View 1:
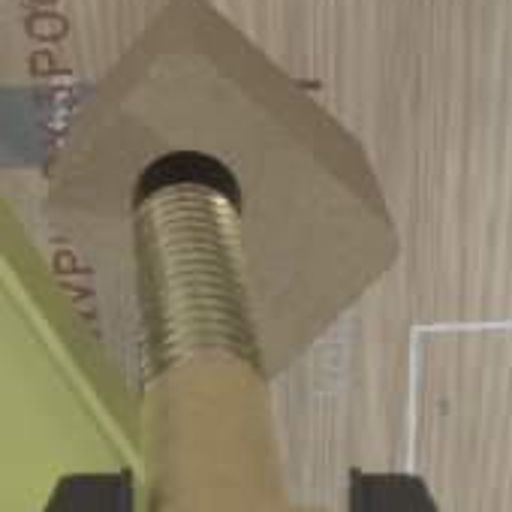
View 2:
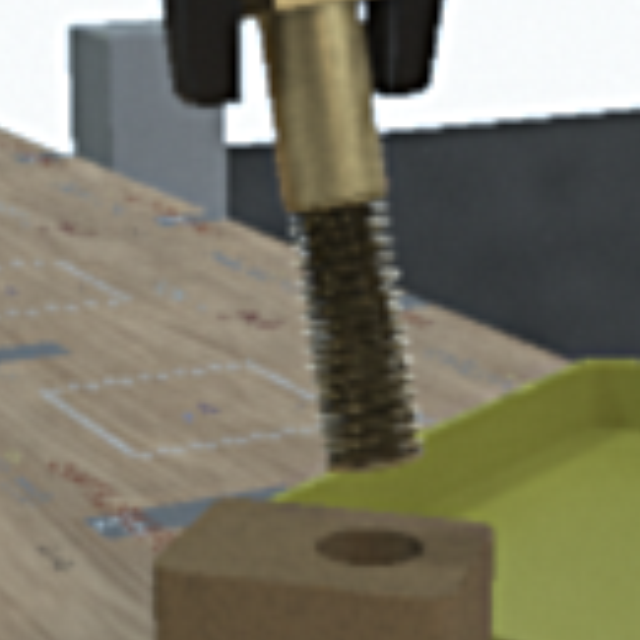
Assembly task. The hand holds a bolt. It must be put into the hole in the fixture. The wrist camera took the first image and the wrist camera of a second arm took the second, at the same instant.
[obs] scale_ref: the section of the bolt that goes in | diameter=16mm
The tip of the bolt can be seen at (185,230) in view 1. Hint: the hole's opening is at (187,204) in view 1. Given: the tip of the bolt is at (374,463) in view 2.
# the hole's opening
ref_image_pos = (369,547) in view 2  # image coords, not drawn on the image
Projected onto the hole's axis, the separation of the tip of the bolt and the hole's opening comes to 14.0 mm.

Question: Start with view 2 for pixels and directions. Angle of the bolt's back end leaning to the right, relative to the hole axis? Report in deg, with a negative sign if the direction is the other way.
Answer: -9
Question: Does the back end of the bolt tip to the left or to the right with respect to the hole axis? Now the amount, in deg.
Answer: 9° left
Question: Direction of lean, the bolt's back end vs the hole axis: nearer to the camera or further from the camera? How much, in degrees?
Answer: 9° further
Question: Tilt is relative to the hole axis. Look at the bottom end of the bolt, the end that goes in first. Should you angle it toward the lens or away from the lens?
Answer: away
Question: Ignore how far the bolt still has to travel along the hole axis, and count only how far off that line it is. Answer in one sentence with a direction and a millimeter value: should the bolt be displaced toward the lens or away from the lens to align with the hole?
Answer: It should be displaced 0.9 mm away from the lens.
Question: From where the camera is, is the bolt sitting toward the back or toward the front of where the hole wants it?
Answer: front
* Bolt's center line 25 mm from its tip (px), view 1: (197,335)
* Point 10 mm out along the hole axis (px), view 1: (186,226)
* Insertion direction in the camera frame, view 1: [-0.02, -0.46, 0.89]
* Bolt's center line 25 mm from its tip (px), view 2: (350,300)
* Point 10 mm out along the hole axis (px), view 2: (370,486)
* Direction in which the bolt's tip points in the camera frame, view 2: [0.16, 0.96, 0.24]
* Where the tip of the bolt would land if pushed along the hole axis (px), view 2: (372,549)
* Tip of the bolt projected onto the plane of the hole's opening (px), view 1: (187,198)
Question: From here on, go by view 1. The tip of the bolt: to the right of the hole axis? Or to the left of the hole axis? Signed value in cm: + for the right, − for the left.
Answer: -0.01
